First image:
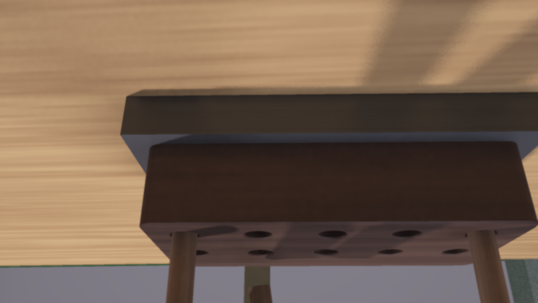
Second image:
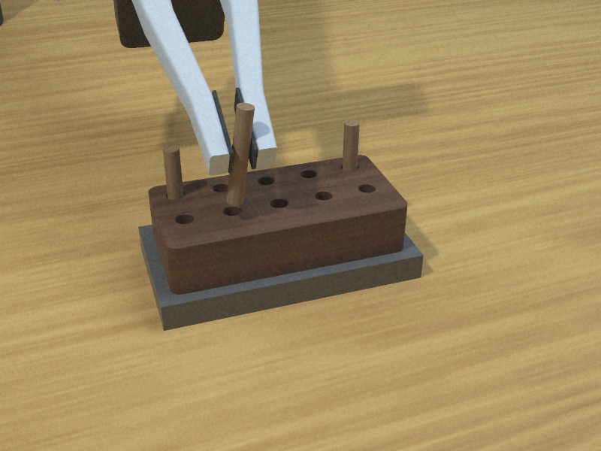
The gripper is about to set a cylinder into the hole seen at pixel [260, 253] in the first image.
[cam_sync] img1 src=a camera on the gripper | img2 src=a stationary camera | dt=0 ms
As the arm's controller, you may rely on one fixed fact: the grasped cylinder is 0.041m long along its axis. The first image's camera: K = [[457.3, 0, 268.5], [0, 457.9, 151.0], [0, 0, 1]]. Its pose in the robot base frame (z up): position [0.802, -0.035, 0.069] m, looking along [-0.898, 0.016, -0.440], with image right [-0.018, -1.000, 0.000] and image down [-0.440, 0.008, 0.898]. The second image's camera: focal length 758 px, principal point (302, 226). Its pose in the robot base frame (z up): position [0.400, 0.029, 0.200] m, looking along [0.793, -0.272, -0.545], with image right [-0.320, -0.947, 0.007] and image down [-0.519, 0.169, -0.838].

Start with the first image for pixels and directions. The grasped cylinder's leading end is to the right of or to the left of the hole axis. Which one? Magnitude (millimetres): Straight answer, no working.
0.3 mm left
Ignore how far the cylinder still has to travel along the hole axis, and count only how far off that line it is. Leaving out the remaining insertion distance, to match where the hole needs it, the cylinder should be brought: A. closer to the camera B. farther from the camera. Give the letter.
A
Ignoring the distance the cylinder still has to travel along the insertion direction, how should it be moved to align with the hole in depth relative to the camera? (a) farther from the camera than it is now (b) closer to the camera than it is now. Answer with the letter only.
b
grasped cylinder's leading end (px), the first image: (259, 286)
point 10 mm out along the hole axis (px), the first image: (260, 286)
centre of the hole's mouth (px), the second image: (232, 210)
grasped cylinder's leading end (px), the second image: (234, 201)
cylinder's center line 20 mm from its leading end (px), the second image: (239, 156)
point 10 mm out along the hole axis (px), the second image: (231, 189)
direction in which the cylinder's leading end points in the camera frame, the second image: [-0.15, 0.84, 0.53]
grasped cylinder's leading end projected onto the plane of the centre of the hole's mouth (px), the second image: (235, 220)
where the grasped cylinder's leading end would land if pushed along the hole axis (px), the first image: (259, 258)
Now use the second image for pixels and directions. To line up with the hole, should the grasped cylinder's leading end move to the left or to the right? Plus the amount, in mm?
1.1 mm left
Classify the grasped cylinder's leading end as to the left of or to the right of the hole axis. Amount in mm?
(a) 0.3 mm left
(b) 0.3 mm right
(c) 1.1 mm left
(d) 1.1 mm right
d
